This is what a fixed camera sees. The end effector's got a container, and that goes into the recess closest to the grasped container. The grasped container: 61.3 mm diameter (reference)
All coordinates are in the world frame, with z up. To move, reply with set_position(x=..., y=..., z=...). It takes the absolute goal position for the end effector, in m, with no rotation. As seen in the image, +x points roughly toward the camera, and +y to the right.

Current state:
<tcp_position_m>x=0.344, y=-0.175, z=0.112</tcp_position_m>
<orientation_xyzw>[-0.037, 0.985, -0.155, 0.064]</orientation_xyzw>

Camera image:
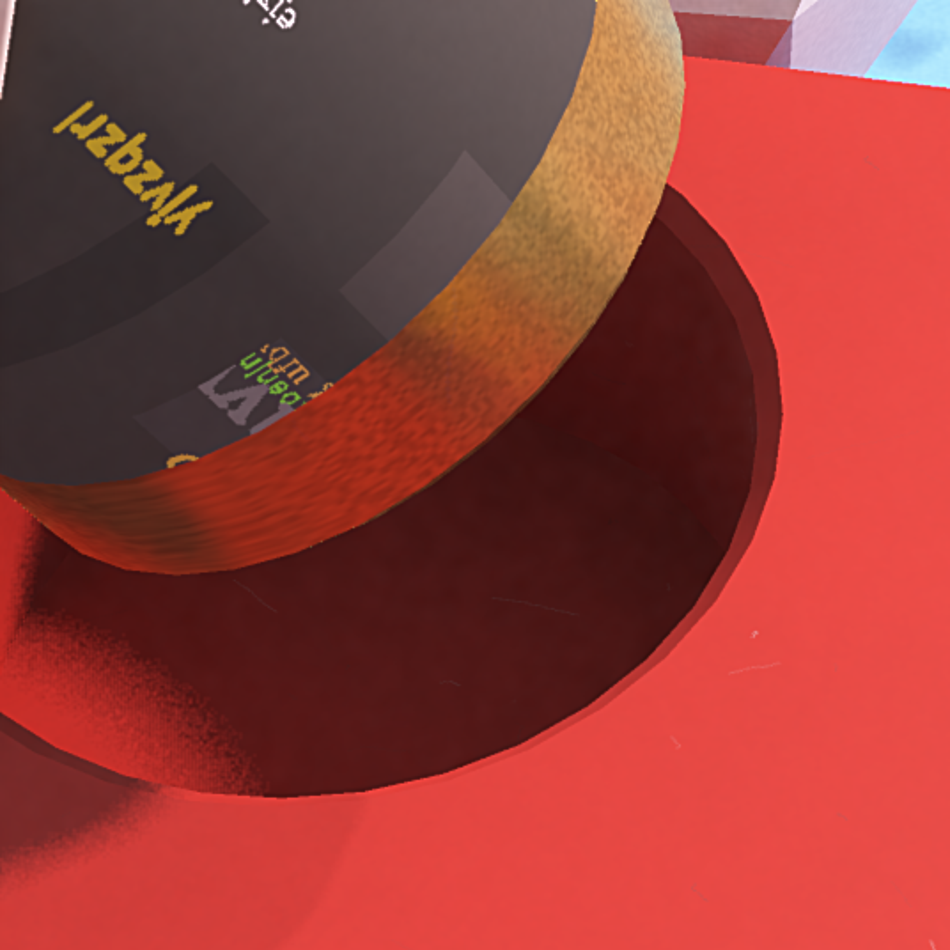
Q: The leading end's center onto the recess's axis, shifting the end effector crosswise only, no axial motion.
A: set_position(x=0.349, y=-0.179, z=0.112)
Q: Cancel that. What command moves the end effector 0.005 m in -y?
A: set_position(x=0.344, y=-0.180, z=0.112)
